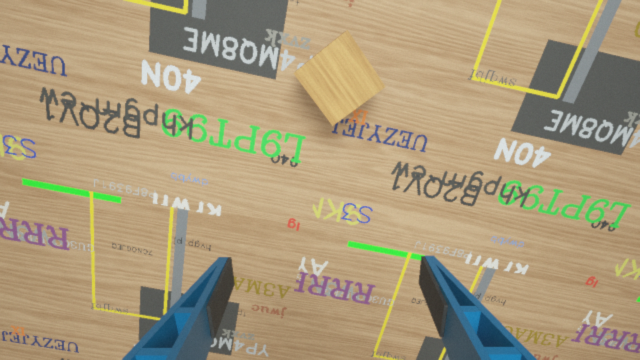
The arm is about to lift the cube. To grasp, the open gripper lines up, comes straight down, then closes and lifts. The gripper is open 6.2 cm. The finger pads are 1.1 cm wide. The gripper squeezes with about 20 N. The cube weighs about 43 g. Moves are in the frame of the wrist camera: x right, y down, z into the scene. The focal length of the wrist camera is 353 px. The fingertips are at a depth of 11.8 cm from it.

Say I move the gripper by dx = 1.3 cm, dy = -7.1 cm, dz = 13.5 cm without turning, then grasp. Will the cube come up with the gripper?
No

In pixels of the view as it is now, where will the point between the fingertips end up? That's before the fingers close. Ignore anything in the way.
(340, 122)
